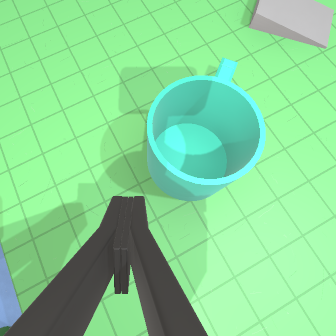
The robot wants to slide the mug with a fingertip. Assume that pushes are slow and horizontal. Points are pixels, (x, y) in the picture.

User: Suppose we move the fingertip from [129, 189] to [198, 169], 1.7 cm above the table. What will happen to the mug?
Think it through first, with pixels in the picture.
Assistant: In the picture, it goes mostly right.
The center of mass is at [196, 141]. Projected to the push's height, it's at [193, 147].
The push's line passes below the center of mass.
Pushing right, below the center of mass, turns it counterclockwise.
Answer: It slides, and turns counterclockwise by about 25° (seen from above).
